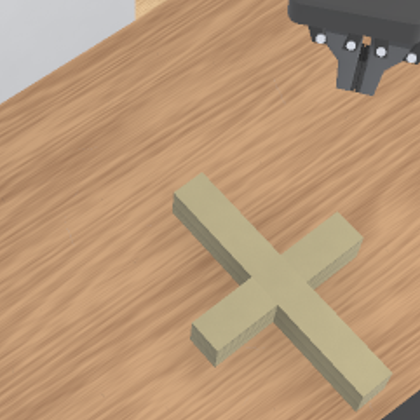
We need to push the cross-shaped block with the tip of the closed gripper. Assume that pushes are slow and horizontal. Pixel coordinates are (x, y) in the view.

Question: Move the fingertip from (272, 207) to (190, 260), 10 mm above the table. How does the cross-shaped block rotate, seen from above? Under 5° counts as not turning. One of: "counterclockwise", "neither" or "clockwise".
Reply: counterclockwise
